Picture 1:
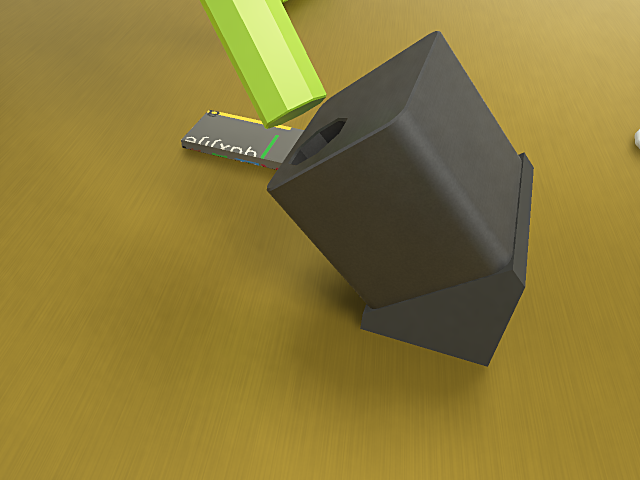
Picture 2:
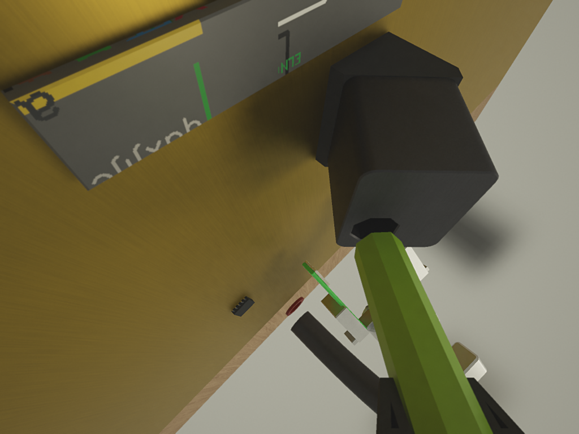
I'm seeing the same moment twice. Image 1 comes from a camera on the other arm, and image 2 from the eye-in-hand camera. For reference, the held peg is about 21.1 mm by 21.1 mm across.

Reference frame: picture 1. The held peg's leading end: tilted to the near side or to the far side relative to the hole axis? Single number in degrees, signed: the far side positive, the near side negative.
-17
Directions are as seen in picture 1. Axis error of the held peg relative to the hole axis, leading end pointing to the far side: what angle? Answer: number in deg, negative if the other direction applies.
-17
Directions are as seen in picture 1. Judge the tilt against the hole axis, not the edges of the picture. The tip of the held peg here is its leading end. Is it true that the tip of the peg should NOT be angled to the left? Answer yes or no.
yes
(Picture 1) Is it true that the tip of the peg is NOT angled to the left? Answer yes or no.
no
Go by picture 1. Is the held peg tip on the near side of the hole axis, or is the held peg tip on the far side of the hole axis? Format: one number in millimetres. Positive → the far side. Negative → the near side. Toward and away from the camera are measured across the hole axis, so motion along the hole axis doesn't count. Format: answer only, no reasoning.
2.0
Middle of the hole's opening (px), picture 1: (317,141)
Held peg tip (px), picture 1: (296,113)
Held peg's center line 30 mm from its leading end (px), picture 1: (252,26)
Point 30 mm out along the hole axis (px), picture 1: (256,65)
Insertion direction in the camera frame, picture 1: [0.61, 0.70, 0.36]
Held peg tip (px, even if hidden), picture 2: (377,248)
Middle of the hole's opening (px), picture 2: (374,230)
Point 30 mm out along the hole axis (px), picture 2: (384,288)
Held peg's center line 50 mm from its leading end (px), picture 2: (414,347)
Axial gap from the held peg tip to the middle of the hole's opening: 11.0 mm
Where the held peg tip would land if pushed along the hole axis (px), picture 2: (373,228)
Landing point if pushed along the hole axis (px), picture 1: (317,139)
